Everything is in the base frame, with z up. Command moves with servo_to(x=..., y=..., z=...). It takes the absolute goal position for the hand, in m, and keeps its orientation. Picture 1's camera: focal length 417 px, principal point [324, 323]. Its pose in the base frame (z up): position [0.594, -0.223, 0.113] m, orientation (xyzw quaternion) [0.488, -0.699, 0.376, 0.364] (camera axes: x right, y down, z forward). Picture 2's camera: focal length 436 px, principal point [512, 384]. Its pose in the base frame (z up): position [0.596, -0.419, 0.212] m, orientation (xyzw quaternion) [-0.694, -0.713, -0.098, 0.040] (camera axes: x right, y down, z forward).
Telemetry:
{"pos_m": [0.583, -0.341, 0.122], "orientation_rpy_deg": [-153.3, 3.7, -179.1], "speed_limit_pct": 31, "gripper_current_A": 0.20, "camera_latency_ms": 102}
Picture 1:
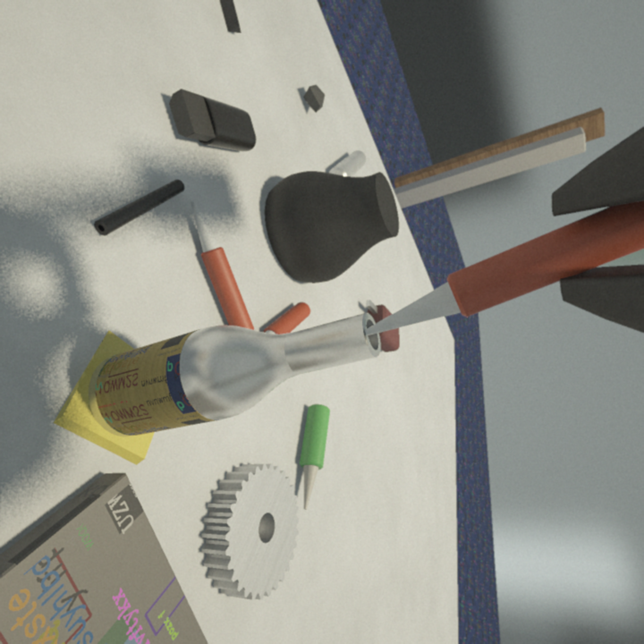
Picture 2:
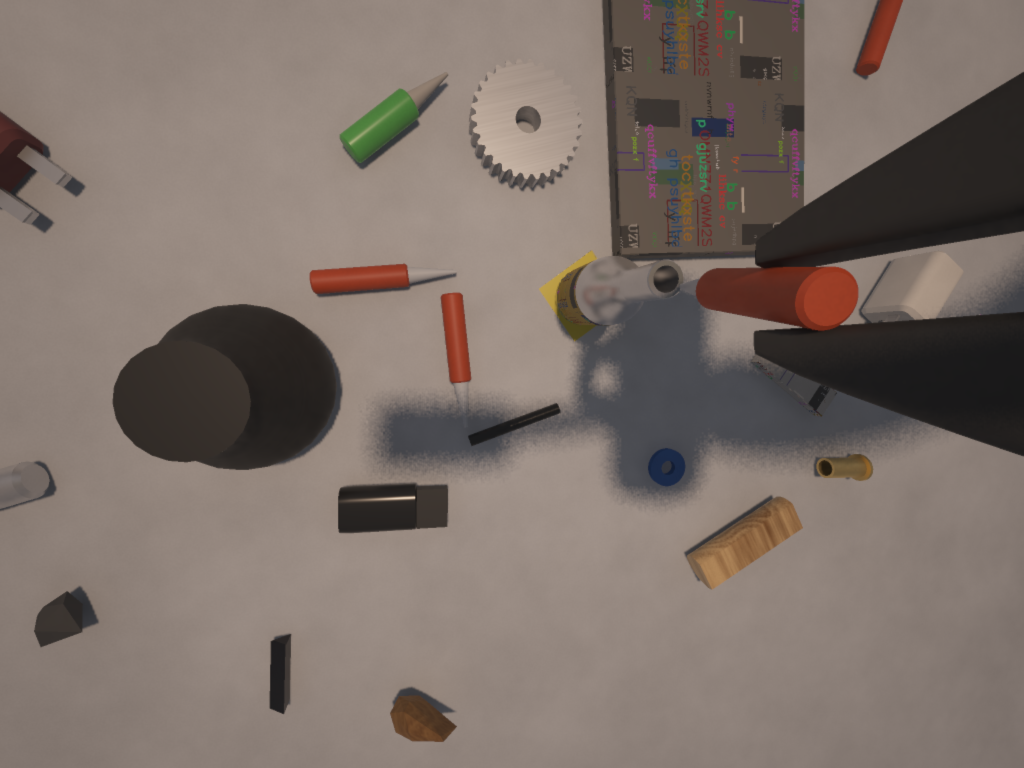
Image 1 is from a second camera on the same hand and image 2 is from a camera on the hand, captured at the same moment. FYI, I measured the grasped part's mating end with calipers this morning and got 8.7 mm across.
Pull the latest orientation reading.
[-153.3, 3.7, -179.1]
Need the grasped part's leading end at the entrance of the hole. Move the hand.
servo_to(x=0.581, y=-0.347, z=0.121)
